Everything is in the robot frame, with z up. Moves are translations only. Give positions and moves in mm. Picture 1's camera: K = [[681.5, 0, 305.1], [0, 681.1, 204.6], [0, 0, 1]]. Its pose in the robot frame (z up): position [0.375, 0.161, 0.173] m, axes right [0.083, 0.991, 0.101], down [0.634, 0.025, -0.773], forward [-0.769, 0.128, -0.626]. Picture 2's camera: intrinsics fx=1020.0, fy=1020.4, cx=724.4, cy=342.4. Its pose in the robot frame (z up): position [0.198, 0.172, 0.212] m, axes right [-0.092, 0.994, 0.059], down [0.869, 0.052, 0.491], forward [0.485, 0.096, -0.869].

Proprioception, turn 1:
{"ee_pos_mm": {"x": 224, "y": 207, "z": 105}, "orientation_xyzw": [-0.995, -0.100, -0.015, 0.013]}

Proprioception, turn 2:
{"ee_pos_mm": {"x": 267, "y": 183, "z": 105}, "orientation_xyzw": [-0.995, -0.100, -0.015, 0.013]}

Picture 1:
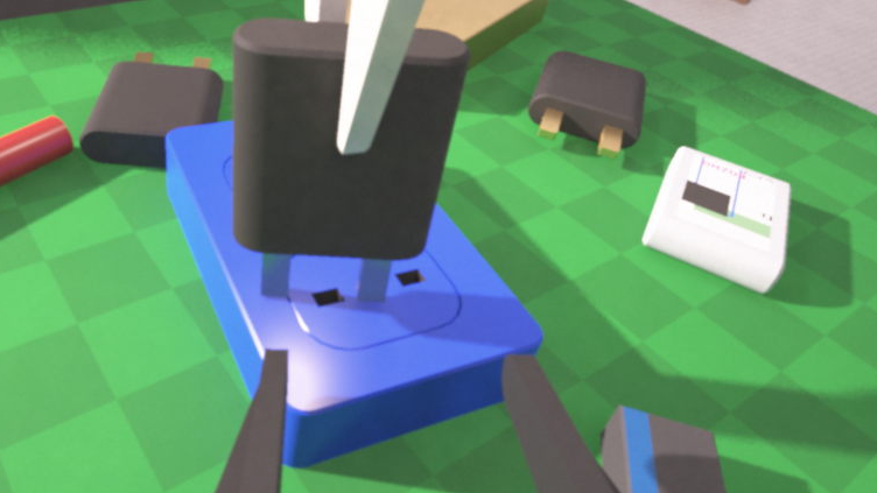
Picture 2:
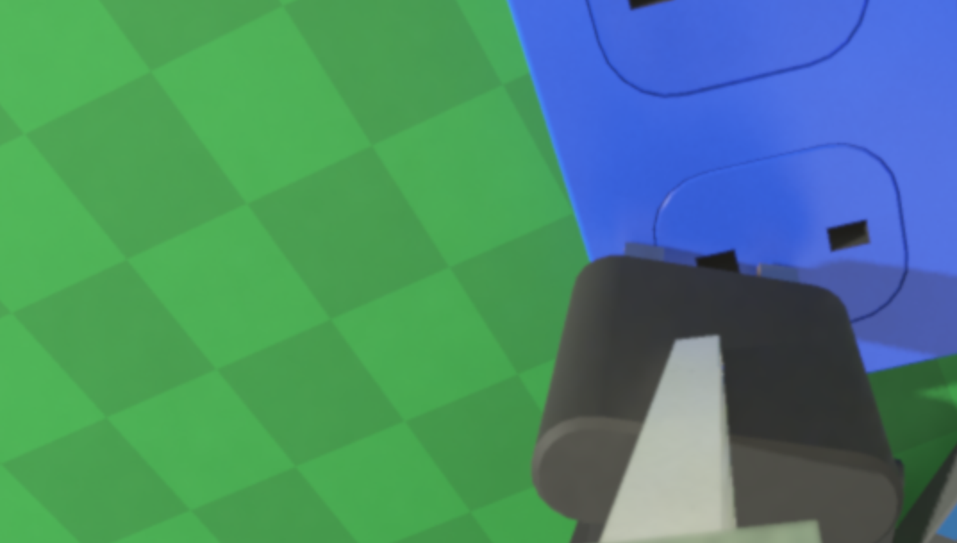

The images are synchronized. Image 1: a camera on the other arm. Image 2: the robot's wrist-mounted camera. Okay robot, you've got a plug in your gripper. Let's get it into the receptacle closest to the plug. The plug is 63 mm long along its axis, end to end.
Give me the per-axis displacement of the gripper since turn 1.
{"x": 43, "y": -24, "z": 0}
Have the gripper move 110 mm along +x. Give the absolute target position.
{"x": 377, "y": 183, "z": 105}
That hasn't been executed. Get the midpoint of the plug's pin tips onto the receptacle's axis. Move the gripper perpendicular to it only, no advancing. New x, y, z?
{"x": 264, "y": 195, "z": 105}
